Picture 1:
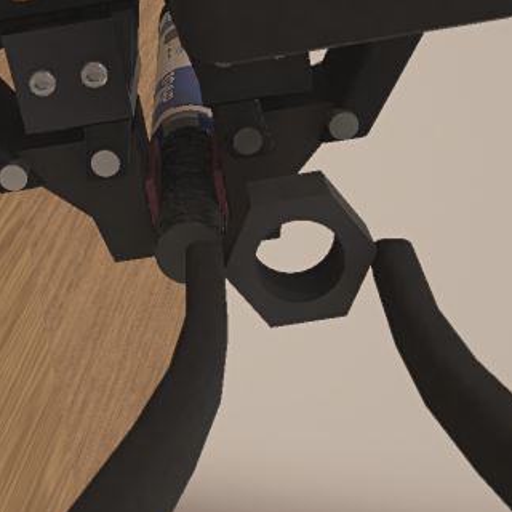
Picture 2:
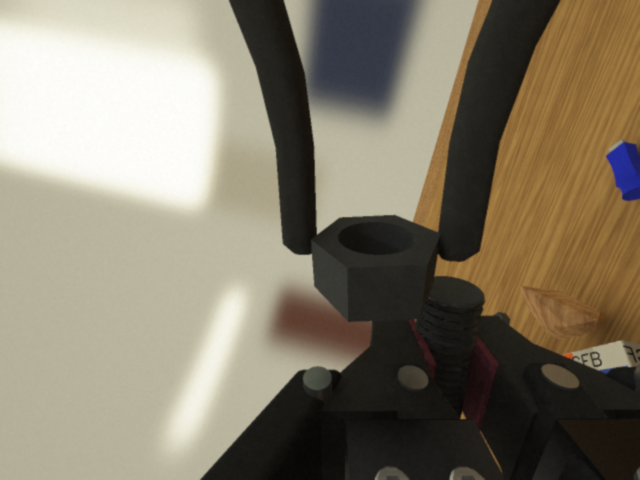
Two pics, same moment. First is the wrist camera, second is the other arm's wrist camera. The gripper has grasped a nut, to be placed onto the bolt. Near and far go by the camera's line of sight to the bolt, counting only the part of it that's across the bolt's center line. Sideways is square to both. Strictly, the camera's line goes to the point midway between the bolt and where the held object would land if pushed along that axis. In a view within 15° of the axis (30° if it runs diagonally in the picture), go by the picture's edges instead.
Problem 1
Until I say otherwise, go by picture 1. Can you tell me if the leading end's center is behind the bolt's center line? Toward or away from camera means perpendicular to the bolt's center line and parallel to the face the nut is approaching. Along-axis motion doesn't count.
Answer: No

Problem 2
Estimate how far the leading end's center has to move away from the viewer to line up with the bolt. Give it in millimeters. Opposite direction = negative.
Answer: +3.4

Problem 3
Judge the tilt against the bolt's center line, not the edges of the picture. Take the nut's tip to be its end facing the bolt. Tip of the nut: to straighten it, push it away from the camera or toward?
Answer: Toward

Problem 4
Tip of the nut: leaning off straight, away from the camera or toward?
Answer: Away

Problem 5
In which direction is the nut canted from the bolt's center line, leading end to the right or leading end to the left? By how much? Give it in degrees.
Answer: Left, 1°
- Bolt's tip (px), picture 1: [191, 255]
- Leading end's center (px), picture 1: [291, 234]
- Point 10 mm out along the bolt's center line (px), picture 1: [192, 290]
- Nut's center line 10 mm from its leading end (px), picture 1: [299, 261]
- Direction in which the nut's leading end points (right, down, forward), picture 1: [0.00, -0.33, 0.94]
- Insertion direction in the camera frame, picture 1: [0.01, -0.45, 0.89]
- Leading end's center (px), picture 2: [373, 285]
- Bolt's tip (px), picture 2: [451, 288]
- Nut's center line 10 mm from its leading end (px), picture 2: [375, 237]
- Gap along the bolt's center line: 2.3 mm
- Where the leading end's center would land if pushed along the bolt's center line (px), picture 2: [372, 296]
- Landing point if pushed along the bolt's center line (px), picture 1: [290, 226]

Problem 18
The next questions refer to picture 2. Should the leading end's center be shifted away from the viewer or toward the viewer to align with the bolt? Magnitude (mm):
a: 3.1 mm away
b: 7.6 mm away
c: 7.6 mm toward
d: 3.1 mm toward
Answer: b

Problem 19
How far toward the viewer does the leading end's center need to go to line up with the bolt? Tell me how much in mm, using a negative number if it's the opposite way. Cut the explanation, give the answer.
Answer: -7.6
